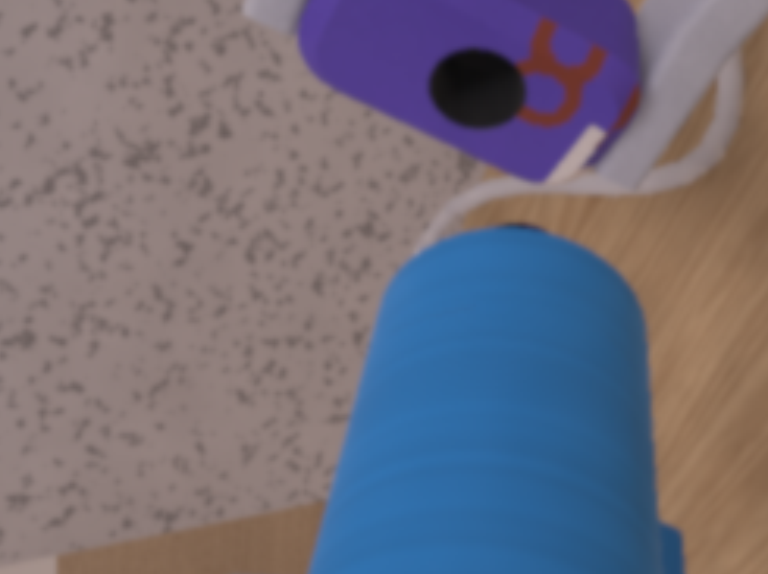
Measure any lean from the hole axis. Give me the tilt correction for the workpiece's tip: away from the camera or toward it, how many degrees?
Toward the camera, 9°
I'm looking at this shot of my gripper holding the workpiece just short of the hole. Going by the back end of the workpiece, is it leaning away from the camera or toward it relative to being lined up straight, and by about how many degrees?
Toward the camera, 9°
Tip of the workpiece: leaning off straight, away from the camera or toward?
Away
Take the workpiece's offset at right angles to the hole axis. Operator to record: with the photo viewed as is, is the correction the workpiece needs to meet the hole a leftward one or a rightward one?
Leftward
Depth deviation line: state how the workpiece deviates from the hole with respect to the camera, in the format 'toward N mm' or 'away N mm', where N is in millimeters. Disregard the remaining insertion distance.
away 2 mm
